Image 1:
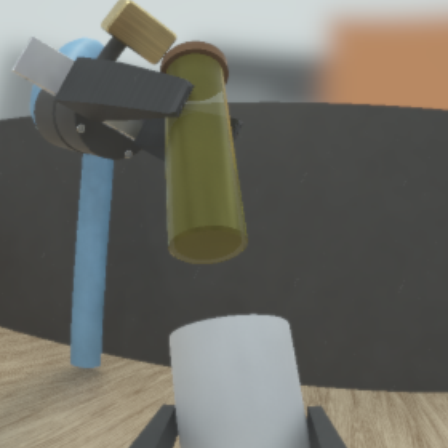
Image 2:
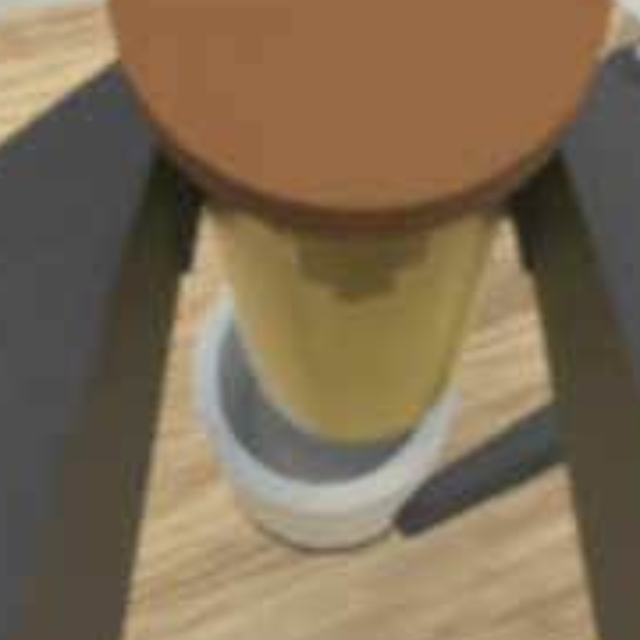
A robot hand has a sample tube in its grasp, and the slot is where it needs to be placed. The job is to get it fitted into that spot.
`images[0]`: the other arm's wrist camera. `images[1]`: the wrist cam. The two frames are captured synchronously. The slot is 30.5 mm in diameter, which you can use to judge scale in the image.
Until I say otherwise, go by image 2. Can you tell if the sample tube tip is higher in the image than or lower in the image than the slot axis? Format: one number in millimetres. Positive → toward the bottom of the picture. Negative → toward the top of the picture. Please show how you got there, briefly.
Leading end at [354, 328], slot at [324, 370]
Gap along the axis ≈ 29.4 mm
Pushed straight in, it lands at [352, 379]
Its miss has a component of 9.0 px toward the bottom of the picture
Scale that way ≈ 7.29 px/mm
Offset = 9.0 / 7.29 = 1.2 mm
=> 1.2
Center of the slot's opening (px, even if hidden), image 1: [229, 334]
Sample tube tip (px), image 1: [208, 248]
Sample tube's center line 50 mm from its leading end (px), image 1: [198, 137]
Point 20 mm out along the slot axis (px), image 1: [222, 275]
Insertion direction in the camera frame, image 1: [0.14, 0.86, -0.50]
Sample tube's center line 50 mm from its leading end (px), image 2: [356, 196]
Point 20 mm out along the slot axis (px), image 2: [322, 336]
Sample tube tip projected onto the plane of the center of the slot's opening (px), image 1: [217, 333]
